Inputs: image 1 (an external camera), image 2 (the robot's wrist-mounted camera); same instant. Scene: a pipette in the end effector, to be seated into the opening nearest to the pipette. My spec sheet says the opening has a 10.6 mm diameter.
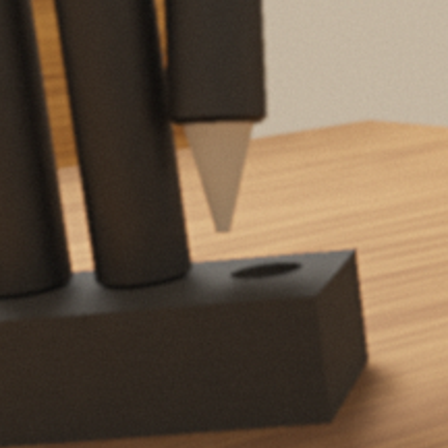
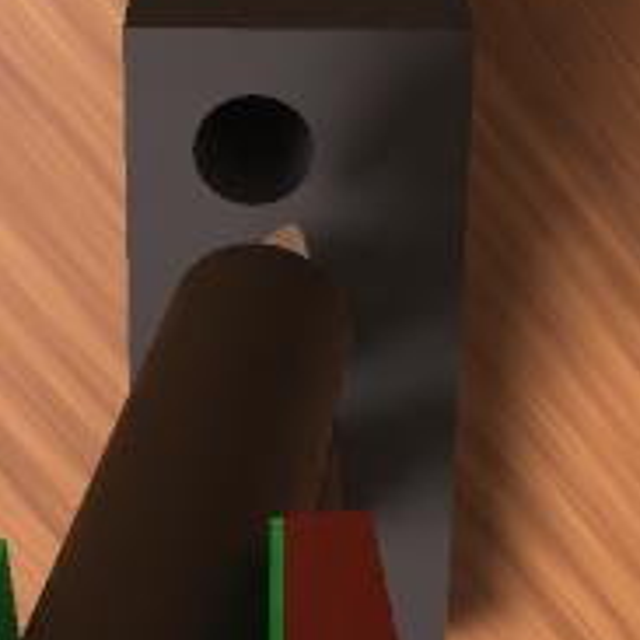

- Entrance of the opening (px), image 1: [266, 270]
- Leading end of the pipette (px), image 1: [223, 233]
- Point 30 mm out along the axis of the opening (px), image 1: [239, 66]
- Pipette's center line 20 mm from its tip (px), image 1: [217, 94]
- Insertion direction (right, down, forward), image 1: [0.10, 0.98, 0.16]
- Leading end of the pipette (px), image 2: [290, 235]
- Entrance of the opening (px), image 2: [253, 150]
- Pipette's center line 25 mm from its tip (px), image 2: [241, 383]
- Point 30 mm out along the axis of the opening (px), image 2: [251, 330]
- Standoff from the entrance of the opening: 7 mm
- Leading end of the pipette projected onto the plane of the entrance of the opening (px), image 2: [289, 199]
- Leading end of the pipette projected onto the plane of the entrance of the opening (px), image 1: [229, 277]

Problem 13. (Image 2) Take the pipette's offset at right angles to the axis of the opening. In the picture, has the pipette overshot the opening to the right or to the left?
It has overshot to the right.

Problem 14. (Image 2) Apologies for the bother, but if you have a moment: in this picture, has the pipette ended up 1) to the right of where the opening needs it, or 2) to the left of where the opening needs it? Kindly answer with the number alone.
1

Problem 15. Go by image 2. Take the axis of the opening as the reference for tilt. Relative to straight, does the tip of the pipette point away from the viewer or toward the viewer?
away

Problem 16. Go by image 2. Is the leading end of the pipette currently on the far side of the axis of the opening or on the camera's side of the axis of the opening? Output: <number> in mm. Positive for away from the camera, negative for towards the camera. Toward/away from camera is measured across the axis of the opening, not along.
5

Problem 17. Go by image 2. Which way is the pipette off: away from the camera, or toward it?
away

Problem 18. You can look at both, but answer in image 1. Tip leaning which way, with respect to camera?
Toward the camera.

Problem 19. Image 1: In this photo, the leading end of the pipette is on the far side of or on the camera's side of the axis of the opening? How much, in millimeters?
2 mm to the camera's side
